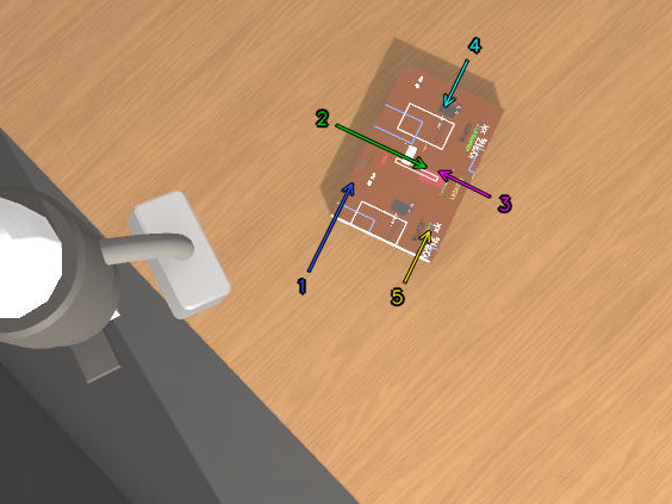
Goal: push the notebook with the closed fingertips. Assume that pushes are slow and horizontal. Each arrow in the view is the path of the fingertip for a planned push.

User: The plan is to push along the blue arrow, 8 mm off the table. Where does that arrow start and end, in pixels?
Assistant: From (309, 271) to (351, 184)

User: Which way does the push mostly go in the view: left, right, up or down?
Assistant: up

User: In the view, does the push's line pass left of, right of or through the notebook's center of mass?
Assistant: Left of it

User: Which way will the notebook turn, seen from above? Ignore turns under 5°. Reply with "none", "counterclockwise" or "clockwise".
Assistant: clockwise
